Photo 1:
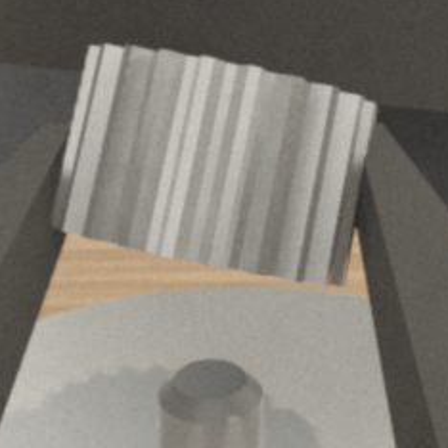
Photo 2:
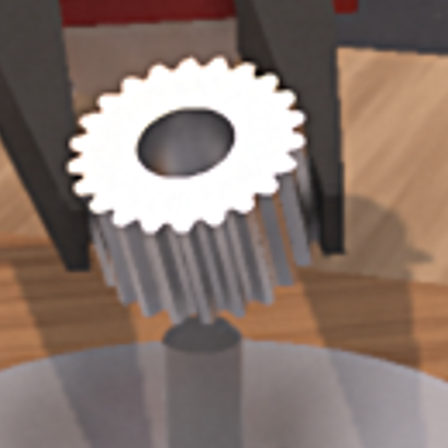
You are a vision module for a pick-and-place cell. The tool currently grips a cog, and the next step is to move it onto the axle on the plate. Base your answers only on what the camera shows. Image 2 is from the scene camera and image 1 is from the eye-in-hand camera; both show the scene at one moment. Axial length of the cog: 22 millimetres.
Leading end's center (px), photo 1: (196, 254)
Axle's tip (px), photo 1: (210, 378)
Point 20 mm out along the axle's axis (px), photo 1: (208, 228)
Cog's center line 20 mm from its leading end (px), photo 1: (230, 93)
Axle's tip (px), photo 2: (202, 325)
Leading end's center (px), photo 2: (210, 236)
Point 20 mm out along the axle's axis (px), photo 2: (199, 210)
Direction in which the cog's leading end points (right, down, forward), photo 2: [0.17, 0.74, 0.65]
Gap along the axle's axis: 16 mm
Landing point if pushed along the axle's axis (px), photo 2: (212, 328)
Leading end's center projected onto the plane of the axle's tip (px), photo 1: (198, 372)

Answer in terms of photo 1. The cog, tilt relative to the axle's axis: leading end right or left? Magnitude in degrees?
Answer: Left, 13 degrees

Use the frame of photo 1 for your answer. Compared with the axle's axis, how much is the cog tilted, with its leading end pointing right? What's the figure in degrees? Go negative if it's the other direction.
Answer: -13

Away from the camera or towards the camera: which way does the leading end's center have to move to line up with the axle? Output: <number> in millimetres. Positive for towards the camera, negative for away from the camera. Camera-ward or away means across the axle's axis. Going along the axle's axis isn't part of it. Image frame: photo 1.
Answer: 1

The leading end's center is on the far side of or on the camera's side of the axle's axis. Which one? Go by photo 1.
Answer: Far side

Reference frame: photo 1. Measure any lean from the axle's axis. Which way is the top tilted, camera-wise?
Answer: Away from the camera.

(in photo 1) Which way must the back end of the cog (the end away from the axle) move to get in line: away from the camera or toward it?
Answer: Toward it

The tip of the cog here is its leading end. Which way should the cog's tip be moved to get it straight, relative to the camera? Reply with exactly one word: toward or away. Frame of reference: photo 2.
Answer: toward
